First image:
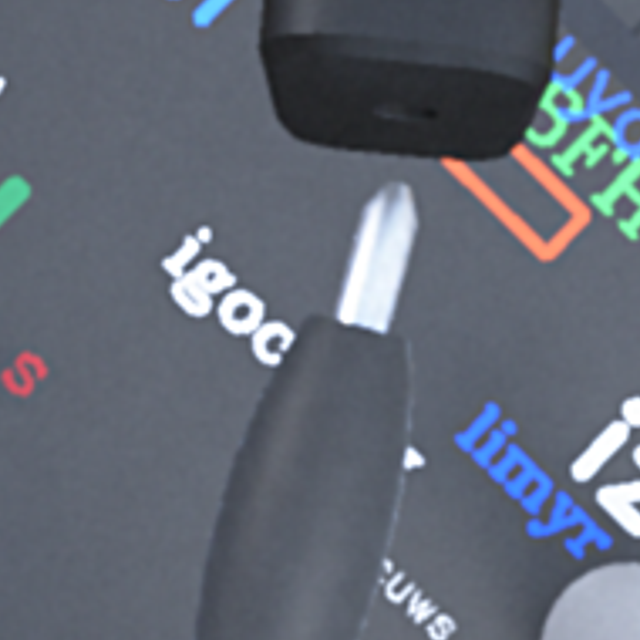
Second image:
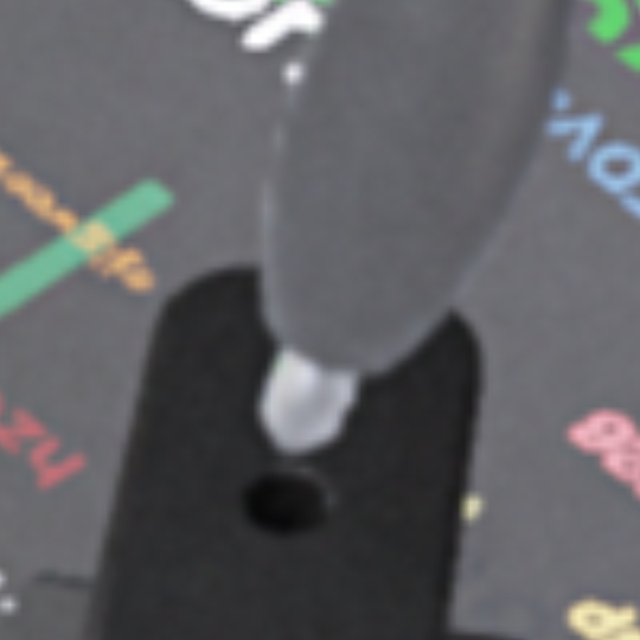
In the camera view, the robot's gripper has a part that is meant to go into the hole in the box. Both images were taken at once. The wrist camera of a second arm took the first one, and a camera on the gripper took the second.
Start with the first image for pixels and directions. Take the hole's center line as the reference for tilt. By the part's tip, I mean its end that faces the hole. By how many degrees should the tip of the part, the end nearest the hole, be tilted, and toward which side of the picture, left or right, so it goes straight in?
10° to the left

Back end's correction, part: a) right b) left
a
